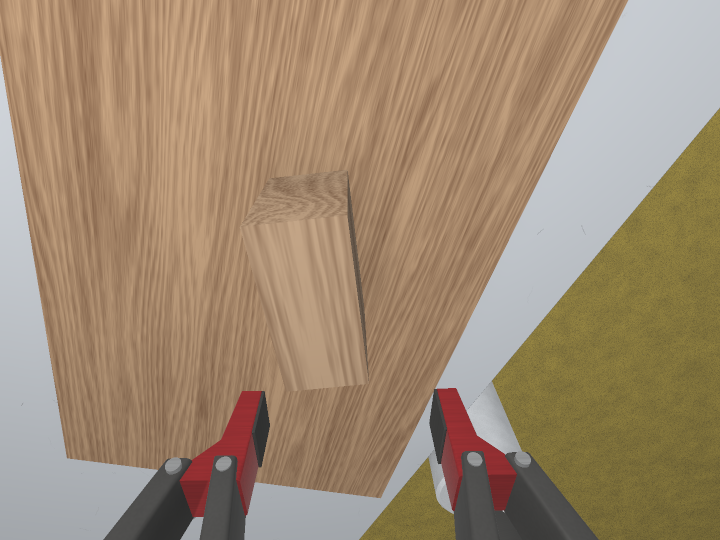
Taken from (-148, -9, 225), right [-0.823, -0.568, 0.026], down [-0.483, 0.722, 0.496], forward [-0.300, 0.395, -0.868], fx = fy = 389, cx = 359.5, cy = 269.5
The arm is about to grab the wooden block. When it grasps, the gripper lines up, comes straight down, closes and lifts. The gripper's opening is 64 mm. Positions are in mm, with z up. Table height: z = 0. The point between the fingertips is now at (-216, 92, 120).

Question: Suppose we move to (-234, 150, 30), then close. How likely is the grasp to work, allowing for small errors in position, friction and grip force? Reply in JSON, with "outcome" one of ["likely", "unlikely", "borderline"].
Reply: {"outcome": "unlikely"}

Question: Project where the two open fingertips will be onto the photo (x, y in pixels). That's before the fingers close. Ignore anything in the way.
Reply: (274, 360) and (370, 358)

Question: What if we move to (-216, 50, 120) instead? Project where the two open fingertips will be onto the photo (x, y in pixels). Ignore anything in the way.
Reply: (324, 339) and (507, 337)

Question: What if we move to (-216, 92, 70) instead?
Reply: (285, 328) and (413, 327)

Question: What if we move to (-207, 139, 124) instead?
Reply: (191, 473) and (344, 470)

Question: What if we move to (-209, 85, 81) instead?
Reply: (276, 327) and (414, 326)

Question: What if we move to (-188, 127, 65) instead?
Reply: (205, 343) and (328, 342)

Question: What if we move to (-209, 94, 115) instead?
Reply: (251, 395) and (412, 392)

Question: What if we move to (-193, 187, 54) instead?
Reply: (179, 398) and (284, 397)
